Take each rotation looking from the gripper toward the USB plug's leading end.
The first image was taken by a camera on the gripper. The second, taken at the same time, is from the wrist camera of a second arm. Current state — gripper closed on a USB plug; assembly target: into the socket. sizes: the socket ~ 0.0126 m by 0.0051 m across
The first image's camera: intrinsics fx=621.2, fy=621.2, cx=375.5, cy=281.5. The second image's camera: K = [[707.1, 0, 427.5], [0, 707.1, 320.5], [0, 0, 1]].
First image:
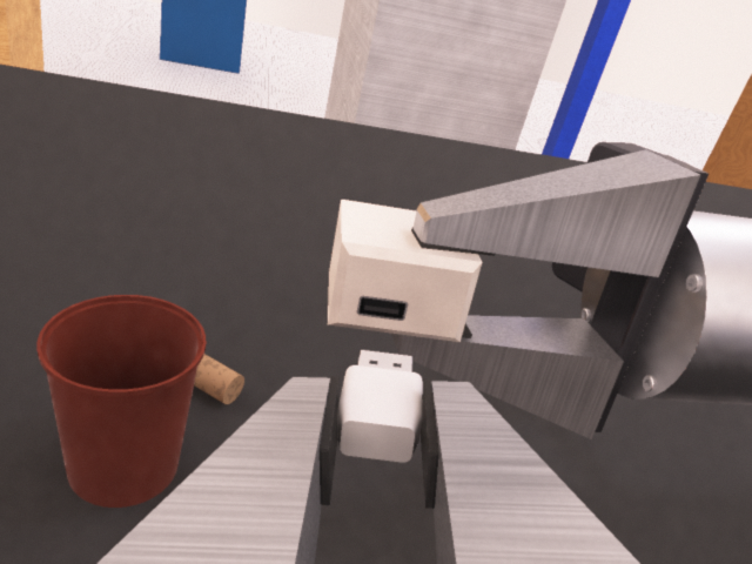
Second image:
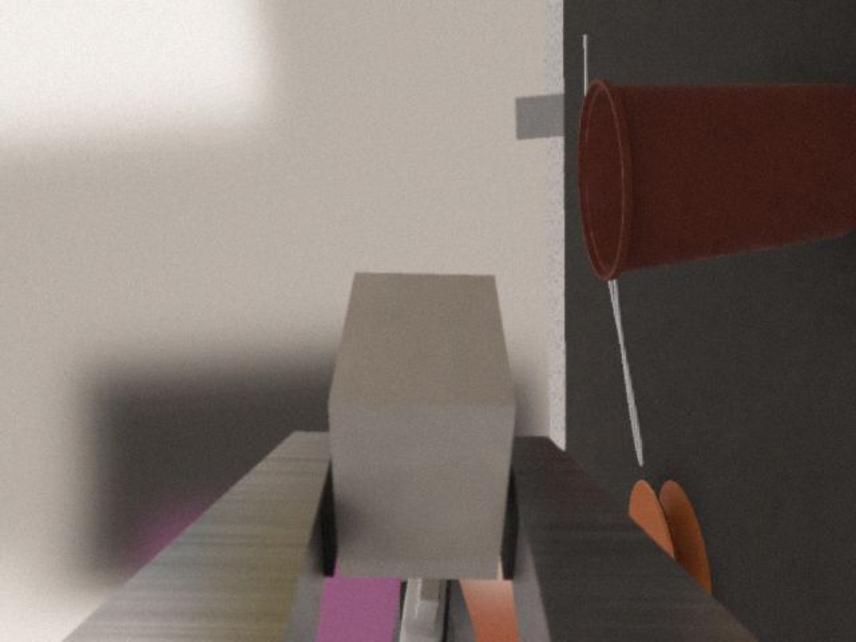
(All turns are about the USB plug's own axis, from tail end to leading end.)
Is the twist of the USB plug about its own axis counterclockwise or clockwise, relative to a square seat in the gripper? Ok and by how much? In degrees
clockwise, 4.8°
